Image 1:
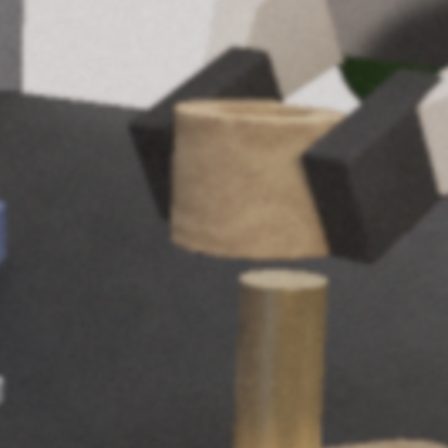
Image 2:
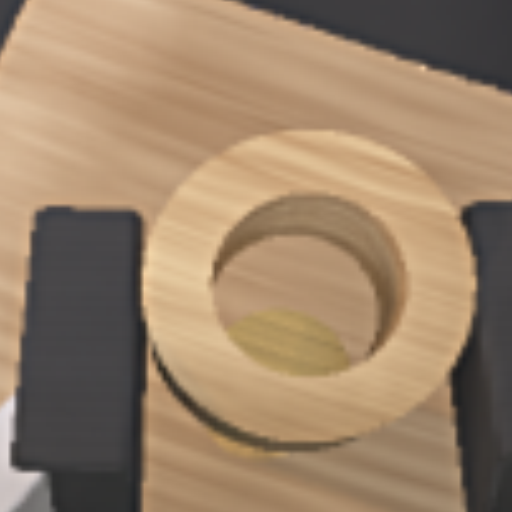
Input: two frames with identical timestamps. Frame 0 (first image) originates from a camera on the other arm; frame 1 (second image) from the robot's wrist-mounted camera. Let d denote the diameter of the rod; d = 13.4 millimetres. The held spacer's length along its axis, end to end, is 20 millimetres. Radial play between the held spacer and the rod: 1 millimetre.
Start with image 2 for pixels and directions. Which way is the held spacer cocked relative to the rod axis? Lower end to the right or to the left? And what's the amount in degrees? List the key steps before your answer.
Lower end at [292, 315]
20 mm back along its center line: [309, 284]
If it were straight, that would be at [309, 284]
The difference has a component of 0.0 px to the right
At about 12.77 px/mm, that's 0.0 / 12.77 = 0.0 mm
Its top leans asin(0.0 / 20) = 0° that way
Answer: 0 degrees
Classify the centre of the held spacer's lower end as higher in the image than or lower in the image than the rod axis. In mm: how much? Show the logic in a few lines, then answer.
Lower end at [292, 315], rod at [278, 376]
Gap along the axis ≈ 6.3 mm
Pushed straight on, it lands at [288, 323]
Its miss has a component of 53.0 px toward the top of the picture
Scale that way ≈ 10.1 px/mm
Offset = 53.0 / 10.1 = 5.2 mm
Answer: higher, 5.2 mm
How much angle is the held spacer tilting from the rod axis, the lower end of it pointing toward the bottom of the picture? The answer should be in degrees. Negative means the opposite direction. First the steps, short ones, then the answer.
Lower end at [292, 315]
20 mm back along its center line: [309, 284]
If it were straight, that would be at [309, 284]
The difference has a component of 0.0 px toward the bottom of the picture
At about 11.97 px/mm, that's 0.0 / 11.97 = 0.0 mm
Its top leans asin(0.0 / 20) = 0° that way
Answer: 0
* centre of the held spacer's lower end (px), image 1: [258, 242]
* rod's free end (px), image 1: [283, 279]
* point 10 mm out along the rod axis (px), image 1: [286, 216]
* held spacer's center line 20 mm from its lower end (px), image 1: [263, 114]
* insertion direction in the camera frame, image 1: [-0.06, 0.99, 0.16]
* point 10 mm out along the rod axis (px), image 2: [285, 366]
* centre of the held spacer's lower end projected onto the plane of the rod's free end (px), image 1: [256, 282]
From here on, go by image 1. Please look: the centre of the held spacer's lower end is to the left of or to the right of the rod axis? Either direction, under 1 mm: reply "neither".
left
